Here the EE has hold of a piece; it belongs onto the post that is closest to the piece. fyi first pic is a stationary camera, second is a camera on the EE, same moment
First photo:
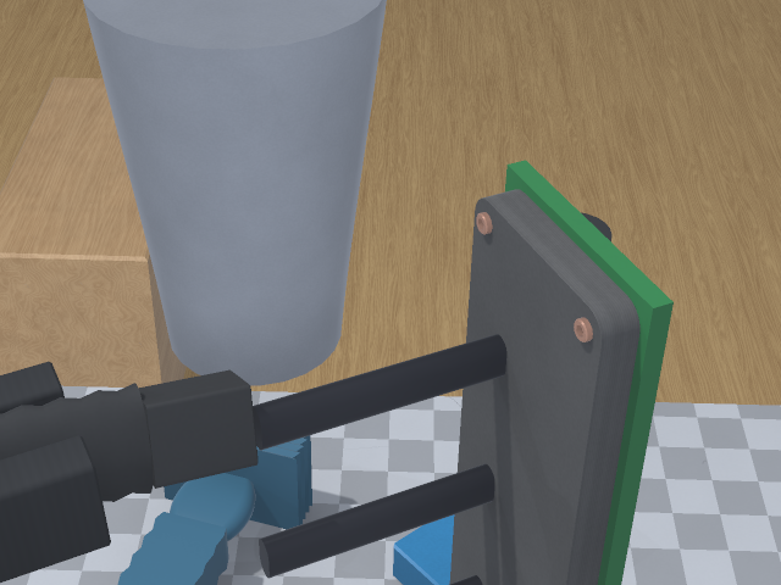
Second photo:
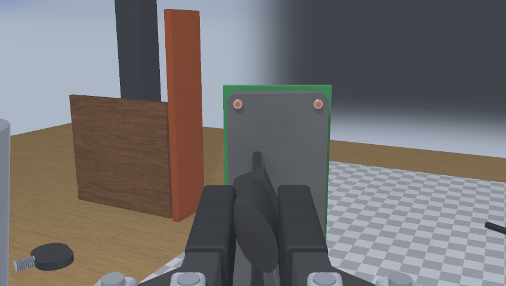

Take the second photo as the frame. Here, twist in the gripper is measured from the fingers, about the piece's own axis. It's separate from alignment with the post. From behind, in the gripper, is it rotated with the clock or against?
against
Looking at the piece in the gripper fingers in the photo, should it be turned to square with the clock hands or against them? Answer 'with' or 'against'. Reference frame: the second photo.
with
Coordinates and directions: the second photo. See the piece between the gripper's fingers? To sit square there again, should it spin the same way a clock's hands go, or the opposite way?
It should spin the same way as a clock's hands, by 23°.
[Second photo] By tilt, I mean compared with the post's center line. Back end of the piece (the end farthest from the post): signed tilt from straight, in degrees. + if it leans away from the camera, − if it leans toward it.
-5°
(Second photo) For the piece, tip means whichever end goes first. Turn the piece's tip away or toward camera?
toward
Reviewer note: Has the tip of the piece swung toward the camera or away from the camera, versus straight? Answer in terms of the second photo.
The tip has swung 5° away from the camera.
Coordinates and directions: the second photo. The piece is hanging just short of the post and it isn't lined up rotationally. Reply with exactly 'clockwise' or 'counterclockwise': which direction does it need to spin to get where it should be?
clockwise
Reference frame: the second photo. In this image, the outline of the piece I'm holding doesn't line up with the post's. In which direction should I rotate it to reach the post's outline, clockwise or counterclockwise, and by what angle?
Clockwise, 23°.
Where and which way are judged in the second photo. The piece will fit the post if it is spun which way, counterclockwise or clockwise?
clockwise
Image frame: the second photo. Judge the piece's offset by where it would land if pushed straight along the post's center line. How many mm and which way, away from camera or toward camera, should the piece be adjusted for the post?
4.2 mm away from the camera.
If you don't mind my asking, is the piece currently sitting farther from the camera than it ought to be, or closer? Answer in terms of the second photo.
closer
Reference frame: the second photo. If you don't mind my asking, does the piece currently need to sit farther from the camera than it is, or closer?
farther
